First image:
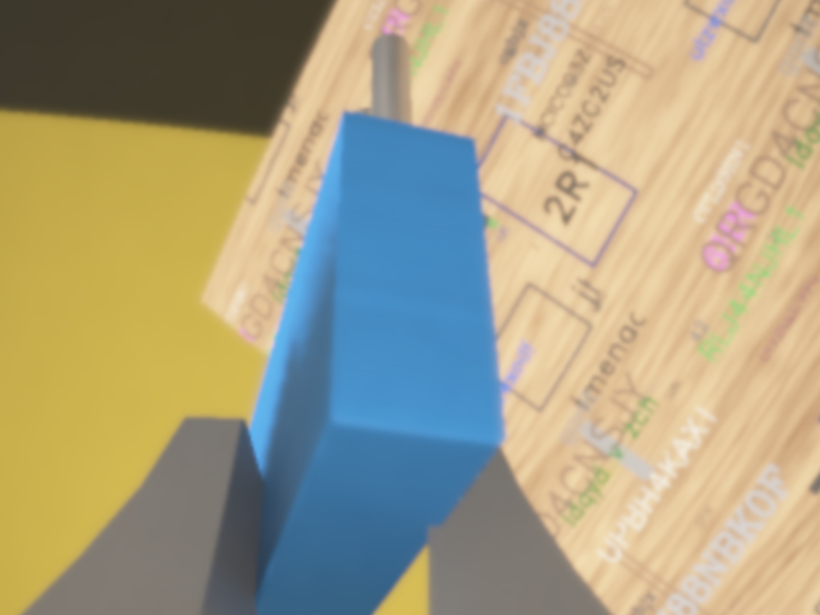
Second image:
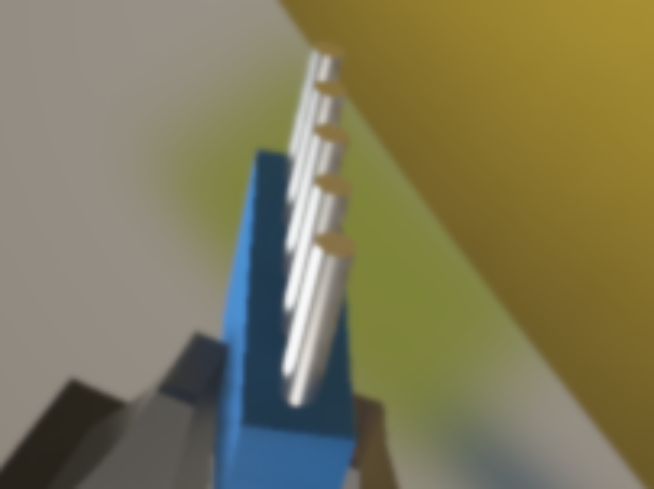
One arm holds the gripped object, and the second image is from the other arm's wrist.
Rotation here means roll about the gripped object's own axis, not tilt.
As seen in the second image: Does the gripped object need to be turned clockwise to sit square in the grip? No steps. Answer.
Yes

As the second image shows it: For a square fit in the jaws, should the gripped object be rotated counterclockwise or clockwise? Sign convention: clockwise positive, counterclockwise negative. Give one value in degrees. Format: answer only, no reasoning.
17

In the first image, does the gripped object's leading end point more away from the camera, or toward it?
Away
